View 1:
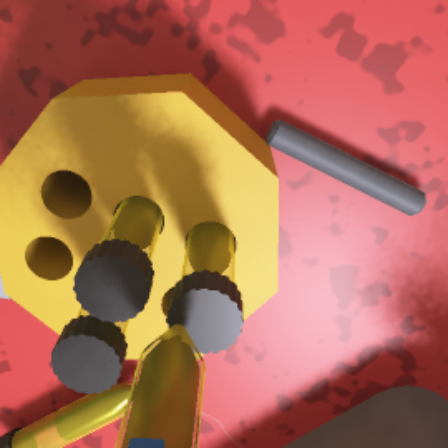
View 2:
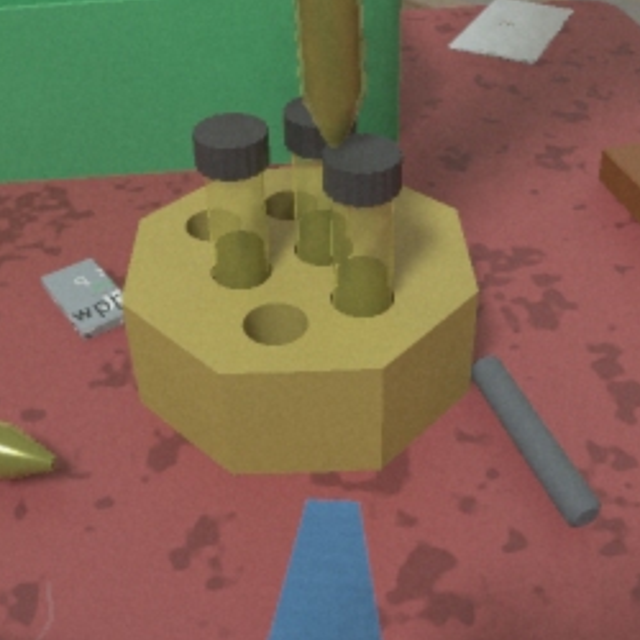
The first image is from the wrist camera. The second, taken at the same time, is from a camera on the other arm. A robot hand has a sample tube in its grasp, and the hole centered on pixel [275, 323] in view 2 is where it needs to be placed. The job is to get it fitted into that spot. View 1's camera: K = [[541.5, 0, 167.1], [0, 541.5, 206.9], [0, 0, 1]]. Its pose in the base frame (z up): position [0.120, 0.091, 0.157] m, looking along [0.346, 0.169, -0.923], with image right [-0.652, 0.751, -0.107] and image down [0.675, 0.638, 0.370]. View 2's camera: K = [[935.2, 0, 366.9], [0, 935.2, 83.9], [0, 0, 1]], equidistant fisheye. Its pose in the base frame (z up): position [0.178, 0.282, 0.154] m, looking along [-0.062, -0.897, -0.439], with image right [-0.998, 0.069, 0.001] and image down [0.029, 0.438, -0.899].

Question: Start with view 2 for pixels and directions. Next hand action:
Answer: Move the sample tube 13 mm left and 10 mm towards the camera. Then guide it straight in.
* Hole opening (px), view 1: (185, 305)
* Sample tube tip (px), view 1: (178, 330)
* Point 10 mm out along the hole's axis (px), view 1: (182, 326)
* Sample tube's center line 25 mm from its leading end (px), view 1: (160, 425)
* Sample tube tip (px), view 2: (336, 144)
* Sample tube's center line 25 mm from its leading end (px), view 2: (329, 23)
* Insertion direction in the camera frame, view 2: [0.00, 0.90, 0.44]
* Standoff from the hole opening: 36 mm
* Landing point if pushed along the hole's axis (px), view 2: (338, 290)
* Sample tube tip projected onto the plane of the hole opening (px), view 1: (190, 251)

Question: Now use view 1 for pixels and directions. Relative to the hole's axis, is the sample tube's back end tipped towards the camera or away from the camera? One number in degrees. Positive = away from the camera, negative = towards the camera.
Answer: +2
